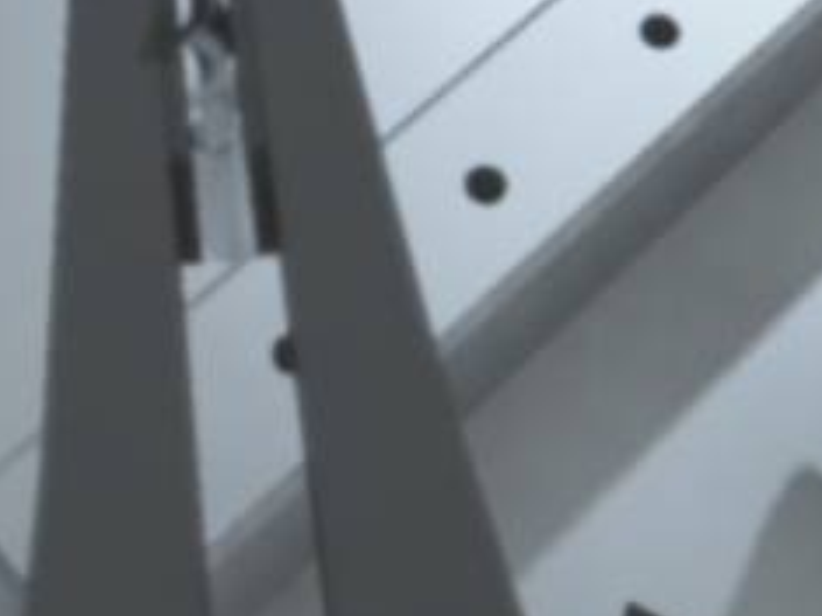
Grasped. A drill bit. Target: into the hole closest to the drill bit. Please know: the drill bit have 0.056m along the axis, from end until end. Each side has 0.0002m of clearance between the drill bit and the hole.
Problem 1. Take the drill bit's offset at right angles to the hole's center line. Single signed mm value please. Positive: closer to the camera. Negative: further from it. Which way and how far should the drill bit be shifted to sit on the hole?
7
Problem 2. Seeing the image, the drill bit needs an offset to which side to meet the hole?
The right
